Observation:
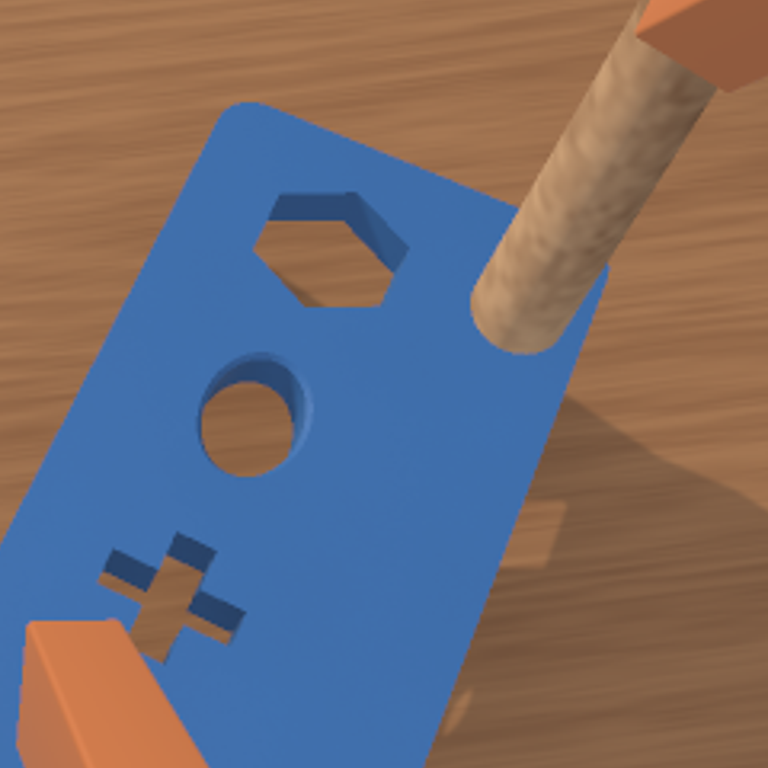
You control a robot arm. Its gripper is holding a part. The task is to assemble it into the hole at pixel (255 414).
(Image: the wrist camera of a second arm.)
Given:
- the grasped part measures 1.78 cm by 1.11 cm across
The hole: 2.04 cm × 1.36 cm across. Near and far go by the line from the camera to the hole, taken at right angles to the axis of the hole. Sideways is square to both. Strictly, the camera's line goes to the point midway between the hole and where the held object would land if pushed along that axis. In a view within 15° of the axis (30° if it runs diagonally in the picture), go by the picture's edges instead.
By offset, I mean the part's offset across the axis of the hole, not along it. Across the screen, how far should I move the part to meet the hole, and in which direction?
20.1 mm to the left
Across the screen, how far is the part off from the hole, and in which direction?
20.1 mm to the right
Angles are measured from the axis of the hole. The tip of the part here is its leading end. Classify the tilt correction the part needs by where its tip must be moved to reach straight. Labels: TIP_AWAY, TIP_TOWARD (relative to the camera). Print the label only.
TIP_AWAY
